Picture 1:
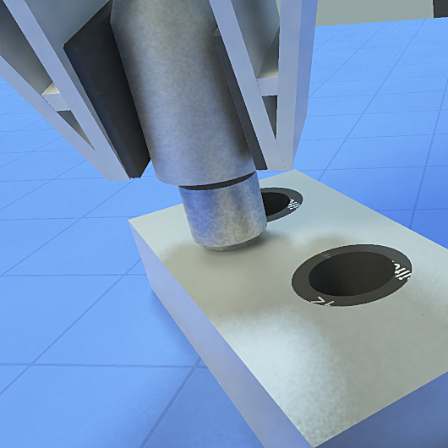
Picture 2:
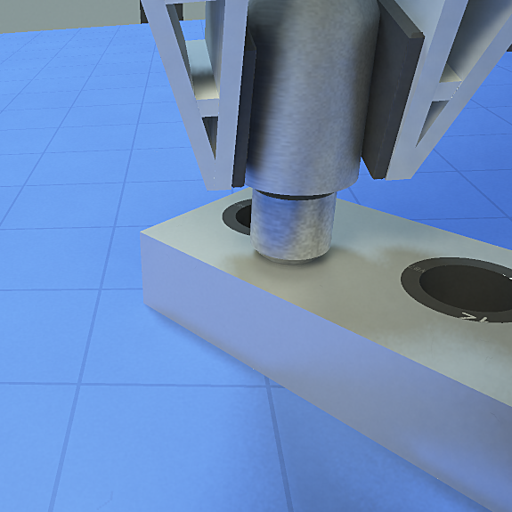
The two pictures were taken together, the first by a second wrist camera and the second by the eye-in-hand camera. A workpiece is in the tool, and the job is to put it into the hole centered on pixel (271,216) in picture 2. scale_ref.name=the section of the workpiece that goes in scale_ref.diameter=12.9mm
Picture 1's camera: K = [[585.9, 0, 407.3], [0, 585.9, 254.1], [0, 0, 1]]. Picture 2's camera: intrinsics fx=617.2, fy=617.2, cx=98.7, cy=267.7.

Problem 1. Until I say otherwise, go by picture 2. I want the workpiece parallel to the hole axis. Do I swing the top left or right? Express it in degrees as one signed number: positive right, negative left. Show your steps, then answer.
Tip at (288, 252)
30 mm back along its center line: (304, 68)
If it were straight, that would be at (302, 68)
The difference has a component of 1.5 px right
At about 7.24 px/mm, that's 1.5 / 7.24 = 0.2 mm
Its top leans asin(0.2 / 30) = 0° that way
Answer: 0

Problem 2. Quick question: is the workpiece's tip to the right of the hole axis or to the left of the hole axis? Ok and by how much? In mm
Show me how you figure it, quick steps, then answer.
Tip at (288, 252), hole at (271, 216)
Gap along the axis ≈ 0.2 mm
Pushed straight in, it lands at (288, 253)
Its miss has a component of 19.2 px right
Scale that way ≈ 5.81 px/mm
Offset = 19.2 / 5.81 = 3.3 mm
Answer: Right, 3.3 mm

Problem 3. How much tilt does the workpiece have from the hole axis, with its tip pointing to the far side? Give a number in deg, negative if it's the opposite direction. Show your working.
If it were straight, the workpiece would be seen about 63° from end-on
It's seen about 63° from end-on
Its top leans 63 - 63 = 0°
Answer: 0

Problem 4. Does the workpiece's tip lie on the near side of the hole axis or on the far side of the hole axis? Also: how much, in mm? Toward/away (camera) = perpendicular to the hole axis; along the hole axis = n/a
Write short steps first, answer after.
Picture 2: tip at (288, 252), hole at (271, 216)
Picture 1: tip at (232, 239), hole at (256, 205)
Let g be the gap along the axis, d the offset away from picture 2's camera, and s the offset to the right in picture 2
s ≈ 3.3 mm
In picture 2 it looks -5.8 mm out along the axis: 0.91 g + 0.41 d - 0.01 s = -5.8
In picture 1 it looks -5.3 mm across the axis (right is positive): 0.55 d + 0.83 s = -5.3
Solving: g = 0.2 mm, d = -14.6 mm
Answer: Near side, 14.6 mm
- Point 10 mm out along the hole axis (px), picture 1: (245, 157)
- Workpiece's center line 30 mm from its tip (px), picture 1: (190, 65)
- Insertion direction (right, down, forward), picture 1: [0.08, 0.87, 0.48]
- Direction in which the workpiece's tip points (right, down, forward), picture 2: [0.07, 0.87, 0.48]
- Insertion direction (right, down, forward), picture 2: [0.08, 0.87, 0.48]
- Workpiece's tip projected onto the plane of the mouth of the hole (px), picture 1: (232, 240)
